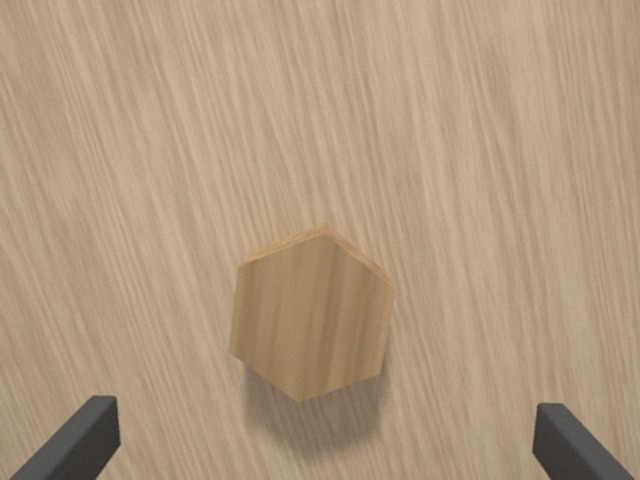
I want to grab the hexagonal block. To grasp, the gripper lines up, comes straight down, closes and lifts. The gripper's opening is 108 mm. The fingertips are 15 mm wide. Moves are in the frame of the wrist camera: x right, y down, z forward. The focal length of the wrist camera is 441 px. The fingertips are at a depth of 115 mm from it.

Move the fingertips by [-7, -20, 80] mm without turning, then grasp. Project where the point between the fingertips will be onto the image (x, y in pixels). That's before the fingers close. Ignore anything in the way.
[307, 303]

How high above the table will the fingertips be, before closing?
8 mm

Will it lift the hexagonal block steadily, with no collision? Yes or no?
Yes

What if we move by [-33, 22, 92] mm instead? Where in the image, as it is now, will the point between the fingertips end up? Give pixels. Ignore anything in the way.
[253, 388]

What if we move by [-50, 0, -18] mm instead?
[99, 458]

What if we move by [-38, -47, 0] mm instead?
[180, 244]
